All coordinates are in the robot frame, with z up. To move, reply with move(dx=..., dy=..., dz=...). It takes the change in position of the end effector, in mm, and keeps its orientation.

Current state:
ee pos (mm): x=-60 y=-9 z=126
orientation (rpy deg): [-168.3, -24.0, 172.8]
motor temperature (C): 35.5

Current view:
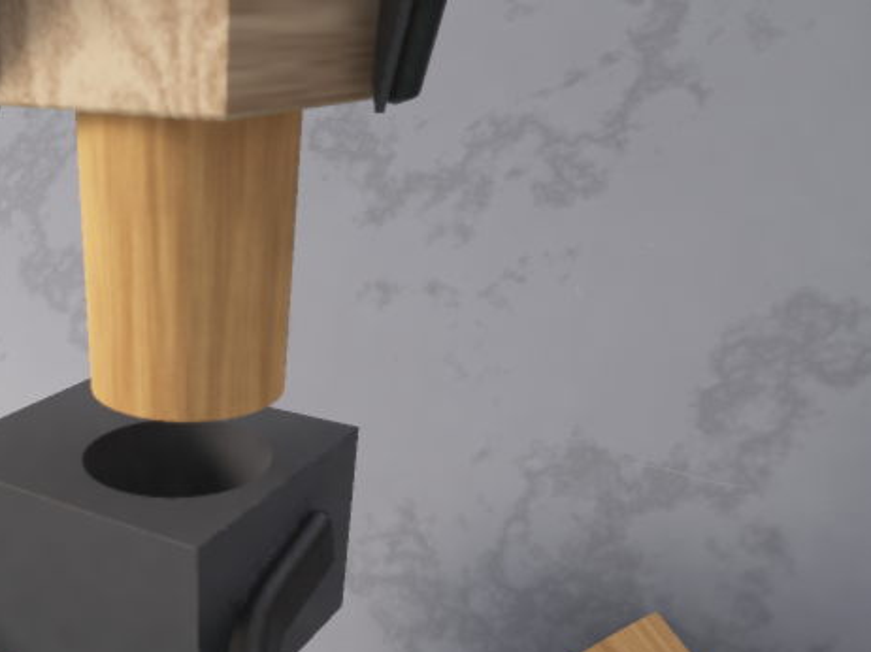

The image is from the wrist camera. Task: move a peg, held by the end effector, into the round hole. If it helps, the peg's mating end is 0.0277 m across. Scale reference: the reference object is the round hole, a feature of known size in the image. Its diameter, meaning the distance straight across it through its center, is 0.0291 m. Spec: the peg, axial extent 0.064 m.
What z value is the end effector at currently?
126 mm
